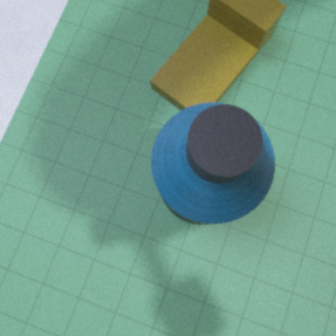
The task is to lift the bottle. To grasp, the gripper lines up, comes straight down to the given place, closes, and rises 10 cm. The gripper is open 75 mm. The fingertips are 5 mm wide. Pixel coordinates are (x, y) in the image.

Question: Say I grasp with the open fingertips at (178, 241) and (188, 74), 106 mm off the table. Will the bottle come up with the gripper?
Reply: No
